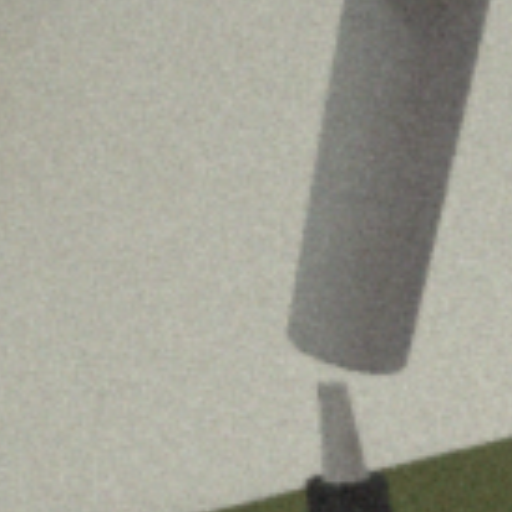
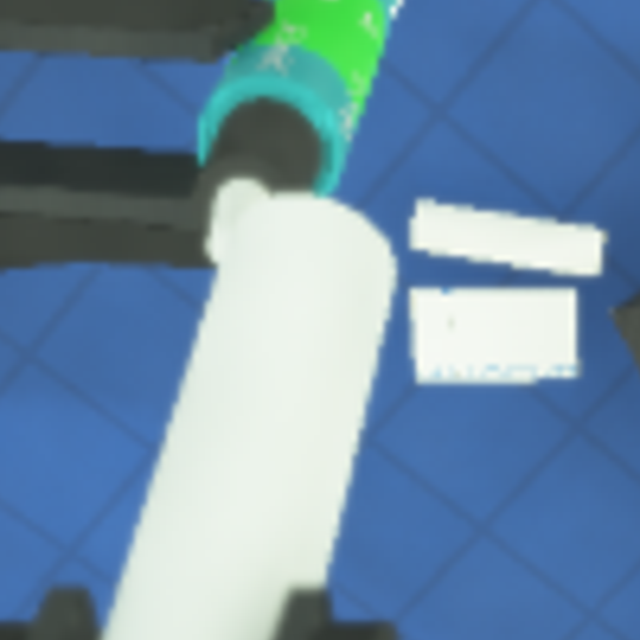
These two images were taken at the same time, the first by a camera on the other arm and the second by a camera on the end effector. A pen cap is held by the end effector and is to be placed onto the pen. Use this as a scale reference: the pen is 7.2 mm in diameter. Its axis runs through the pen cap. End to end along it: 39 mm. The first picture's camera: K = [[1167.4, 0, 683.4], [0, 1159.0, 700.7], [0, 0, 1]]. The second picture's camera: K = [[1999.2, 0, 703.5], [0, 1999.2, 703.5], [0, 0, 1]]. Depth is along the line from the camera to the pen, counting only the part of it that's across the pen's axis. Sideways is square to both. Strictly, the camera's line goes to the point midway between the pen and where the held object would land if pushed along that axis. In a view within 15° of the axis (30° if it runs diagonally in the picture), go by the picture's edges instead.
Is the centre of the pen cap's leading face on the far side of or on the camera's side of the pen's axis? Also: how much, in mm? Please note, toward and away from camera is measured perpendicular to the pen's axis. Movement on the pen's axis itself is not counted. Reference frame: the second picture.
Camera's side, 2.4 mm

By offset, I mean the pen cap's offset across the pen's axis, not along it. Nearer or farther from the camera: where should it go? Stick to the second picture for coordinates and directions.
farther

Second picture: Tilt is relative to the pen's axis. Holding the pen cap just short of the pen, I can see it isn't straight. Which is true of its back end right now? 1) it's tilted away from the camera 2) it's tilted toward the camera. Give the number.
1

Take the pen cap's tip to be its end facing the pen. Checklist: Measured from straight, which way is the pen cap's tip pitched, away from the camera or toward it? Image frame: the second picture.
The tip is pitched 22° toward the camera.
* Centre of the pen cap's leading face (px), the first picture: [346, 350]
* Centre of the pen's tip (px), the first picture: [331, 382]
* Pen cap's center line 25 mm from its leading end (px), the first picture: [412, 23]
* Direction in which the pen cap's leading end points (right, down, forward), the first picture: [-0.33, 0.81, 0.48]
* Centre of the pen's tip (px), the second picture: [226, 249]
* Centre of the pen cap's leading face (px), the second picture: [313, 257]
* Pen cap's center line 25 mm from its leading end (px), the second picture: [224, 582]
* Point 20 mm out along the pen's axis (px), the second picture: [167, 386]
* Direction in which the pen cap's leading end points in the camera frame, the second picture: [0.07, -0.81, 0.59]
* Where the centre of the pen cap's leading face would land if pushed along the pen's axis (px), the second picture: [316, 246]
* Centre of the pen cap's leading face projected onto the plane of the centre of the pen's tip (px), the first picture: [349, 373]

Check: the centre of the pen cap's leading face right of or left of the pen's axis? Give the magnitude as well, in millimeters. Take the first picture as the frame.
Right, 1.5 mm

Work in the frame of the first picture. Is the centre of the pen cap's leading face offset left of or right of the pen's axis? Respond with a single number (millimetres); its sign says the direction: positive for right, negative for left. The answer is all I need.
1.5
